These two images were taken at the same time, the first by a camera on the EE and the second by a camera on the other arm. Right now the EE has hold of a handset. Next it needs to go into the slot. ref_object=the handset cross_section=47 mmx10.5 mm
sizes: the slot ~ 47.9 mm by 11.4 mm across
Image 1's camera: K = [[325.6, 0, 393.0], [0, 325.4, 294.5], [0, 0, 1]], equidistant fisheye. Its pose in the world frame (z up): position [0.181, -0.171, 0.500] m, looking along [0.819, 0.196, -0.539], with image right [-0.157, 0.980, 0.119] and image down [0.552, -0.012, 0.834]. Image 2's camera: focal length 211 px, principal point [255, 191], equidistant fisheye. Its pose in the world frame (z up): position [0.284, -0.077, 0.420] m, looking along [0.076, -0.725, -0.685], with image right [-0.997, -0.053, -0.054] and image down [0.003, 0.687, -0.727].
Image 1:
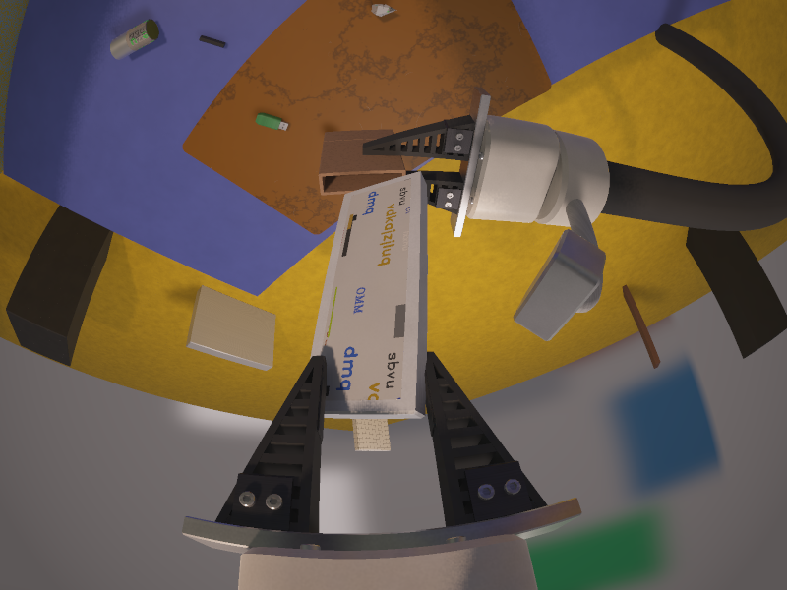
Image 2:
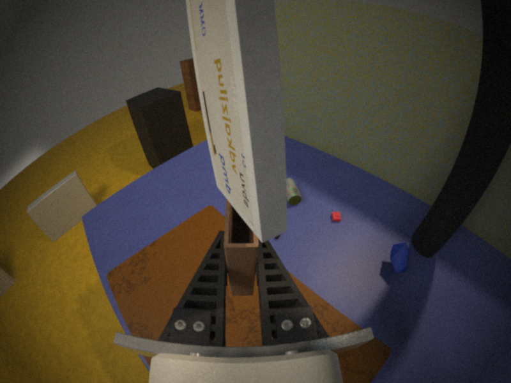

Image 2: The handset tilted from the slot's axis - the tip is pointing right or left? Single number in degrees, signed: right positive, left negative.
7.8
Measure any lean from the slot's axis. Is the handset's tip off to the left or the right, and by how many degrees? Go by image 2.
The right, 7.8°
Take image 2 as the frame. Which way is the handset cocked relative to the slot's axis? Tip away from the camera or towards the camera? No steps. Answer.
towards
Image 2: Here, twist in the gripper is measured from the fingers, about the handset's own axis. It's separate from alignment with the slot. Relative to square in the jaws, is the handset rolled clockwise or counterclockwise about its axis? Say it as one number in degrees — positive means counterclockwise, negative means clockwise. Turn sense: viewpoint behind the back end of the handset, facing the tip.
25.7
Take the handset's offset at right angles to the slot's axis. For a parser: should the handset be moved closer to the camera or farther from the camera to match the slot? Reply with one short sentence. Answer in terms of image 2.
It should be moved farther from the camera.
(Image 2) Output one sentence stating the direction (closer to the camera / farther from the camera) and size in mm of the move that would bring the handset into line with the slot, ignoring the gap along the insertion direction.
Move it 12.3 mm farther from the camera.
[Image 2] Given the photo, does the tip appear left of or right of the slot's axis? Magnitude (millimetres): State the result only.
right, 2.6 mm
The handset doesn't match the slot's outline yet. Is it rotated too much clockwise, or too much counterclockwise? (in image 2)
It's rotated too much counterclockwise.
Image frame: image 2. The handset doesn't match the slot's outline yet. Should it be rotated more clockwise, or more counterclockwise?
It should be rotated more clockwise.
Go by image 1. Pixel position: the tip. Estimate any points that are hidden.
[384, 188]
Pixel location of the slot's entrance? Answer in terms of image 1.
[362, 182]
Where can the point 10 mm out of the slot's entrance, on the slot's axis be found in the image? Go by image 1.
[363, 191]
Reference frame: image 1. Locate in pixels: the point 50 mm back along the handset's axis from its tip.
[376, 256]
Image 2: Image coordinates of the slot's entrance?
[240, 205]
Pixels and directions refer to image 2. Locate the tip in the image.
[246, 206]
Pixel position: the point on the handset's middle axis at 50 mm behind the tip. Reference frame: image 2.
[229, 89]
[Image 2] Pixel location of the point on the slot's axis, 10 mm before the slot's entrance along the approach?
[240, 190]
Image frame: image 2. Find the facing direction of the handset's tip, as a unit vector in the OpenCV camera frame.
[0.10, 0.83, 0.54]
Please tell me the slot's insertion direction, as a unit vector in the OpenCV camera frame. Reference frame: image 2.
[-0.05, 0.74, 0.68]
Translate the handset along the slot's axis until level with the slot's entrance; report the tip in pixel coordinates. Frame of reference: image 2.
[245, 223]
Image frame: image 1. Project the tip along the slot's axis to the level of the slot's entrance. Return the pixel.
[383, 178]
